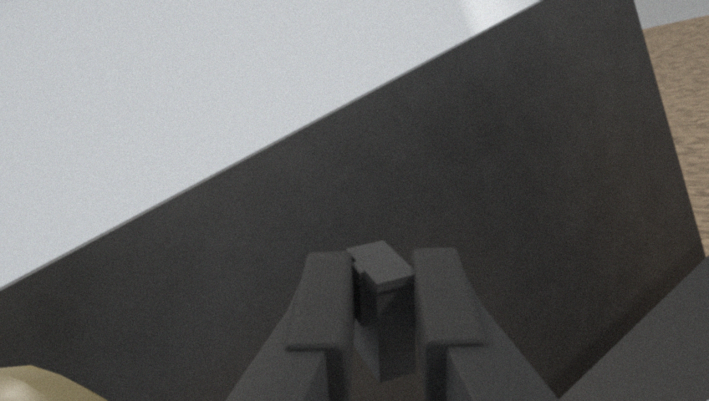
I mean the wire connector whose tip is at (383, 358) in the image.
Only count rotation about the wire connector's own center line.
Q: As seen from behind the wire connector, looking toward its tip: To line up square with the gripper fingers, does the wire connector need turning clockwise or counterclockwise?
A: Clockwise
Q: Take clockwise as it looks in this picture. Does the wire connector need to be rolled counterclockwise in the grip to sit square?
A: No
